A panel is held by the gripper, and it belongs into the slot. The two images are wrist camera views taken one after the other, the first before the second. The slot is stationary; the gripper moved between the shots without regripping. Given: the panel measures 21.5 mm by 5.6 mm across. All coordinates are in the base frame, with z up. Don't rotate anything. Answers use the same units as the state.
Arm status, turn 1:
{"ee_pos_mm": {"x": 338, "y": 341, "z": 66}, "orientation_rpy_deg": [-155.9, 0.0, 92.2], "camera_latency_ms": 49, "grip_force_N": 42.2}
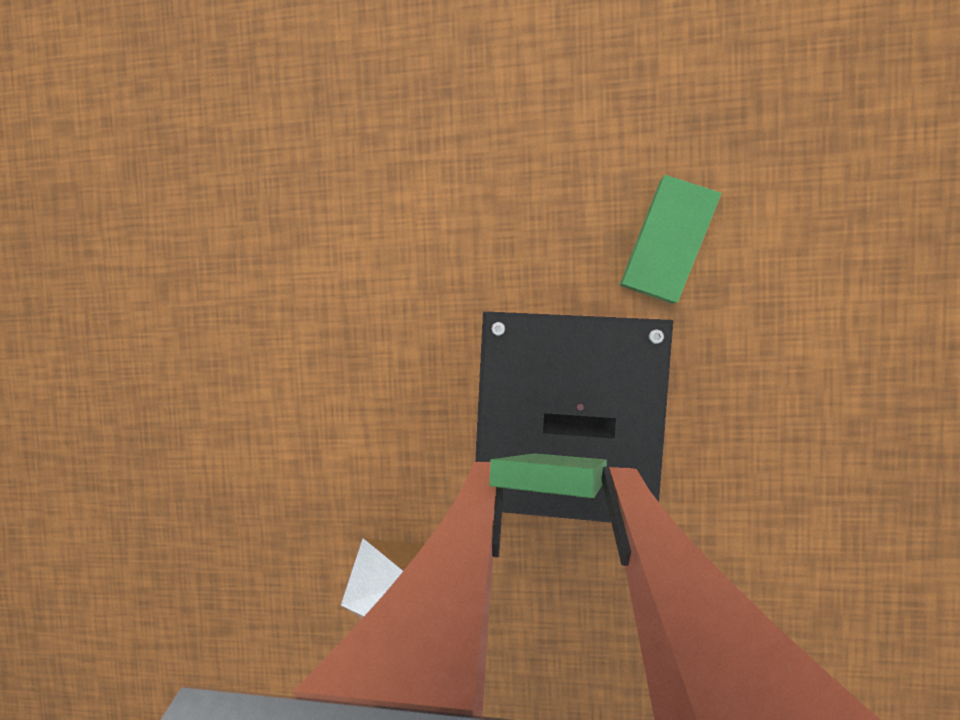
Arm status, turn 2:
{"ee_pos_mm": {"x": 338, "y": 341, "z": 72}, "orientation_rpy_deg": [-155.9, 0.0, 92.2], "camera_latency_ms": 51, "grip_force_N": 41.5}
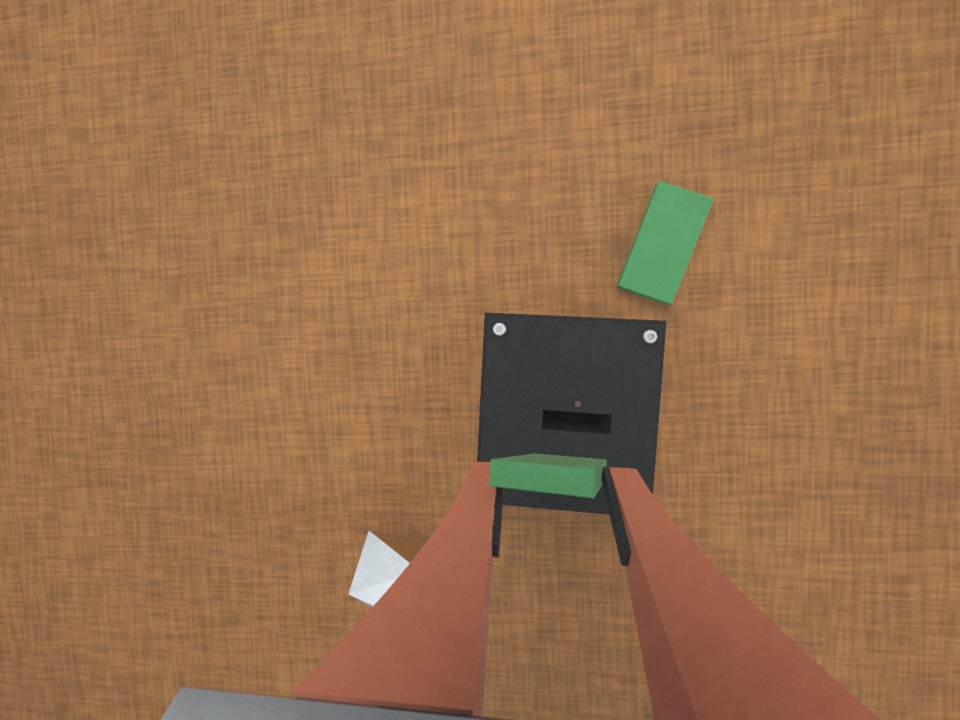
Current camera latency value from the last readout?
51 ms
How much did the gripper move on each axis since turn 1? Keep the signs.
{"x": 0, "y": 0, "z": 6}
